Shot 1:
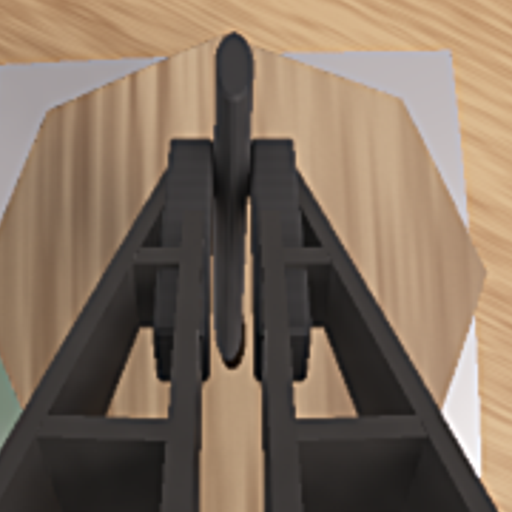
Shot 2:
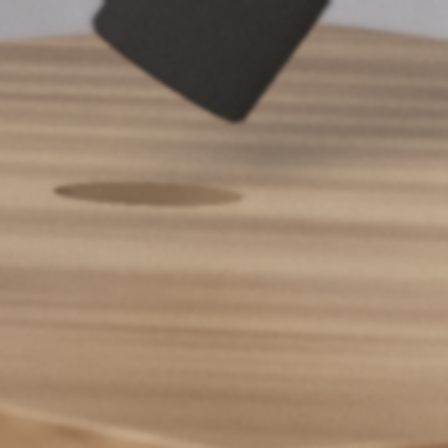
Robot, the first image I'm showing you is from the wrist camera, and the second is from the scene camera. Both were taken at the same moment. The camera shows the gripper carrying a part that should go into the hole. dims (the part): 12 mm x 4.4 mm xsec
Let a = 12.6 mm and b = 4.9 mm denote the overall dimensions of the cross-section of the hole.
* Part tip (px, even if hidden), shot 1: (228, 328)
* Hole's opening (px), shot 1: (231, 332)
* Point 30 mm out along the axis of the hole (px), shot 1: (231, 329)
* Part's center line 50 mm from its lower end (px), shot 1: (233, 77)
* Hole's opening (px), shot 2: (148, 194)
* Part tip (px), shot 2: (164, 75)
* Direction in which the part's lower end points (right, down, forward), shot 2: [-0.49, 0.70, 0.51]
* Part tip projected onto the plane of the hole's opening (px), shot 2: (158, 192)
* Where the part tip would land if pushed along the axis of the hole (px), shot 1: (228, 328)
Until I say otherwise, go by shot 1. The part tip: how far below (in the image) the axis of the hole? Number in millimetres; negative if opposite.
-0.6
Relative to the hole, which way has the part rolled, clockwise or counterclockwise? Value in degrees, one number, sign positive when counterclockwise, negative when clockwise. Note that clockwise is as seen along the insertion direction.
-2
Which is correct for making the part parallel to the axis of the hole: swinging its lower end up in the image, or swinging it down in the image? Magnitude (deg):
Up, 32°
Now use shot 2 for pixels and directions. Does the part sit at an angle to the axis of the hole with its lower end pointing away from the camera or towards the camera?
Away
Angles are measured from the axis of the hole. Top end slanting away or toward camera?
toward
